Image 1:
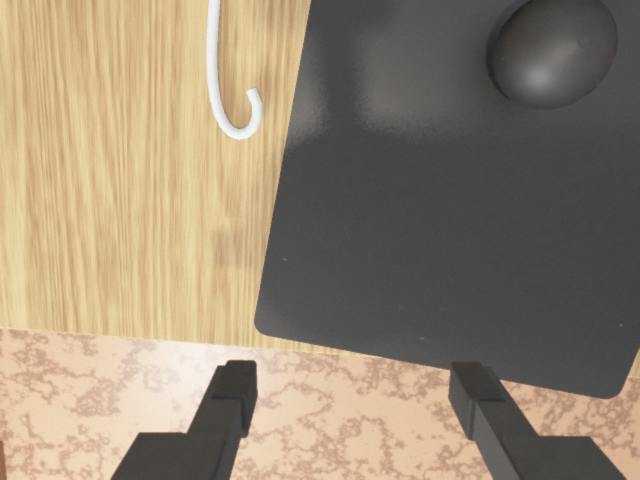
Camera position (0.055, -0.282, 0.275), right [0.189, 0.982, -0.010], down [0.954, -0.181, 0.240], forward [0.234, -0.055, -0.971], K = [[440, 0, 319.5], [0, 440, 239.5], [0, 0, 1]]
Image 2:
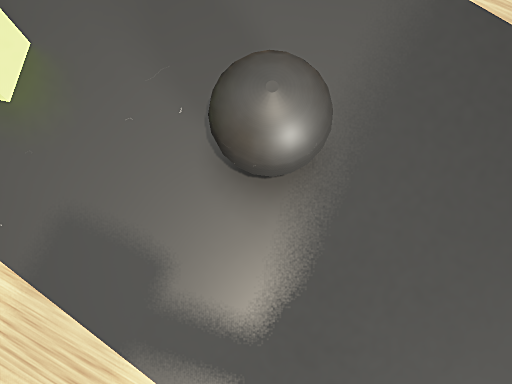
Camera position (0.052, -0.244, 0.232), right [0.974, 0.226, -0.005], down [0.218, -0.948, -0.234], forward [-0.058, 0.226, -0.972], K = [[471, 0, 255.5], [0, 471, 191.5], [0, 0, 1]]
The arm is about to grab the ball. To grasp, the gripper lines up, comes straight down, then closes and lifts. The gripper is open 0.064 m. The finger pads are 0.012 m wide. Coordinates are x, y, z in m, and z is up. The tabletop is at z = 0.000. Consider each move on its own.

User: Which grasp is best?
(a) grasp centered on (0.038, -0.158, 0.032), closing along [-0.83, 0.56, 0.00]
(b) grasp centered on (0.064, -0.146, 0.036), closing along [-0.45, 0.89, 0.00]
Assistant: (a)
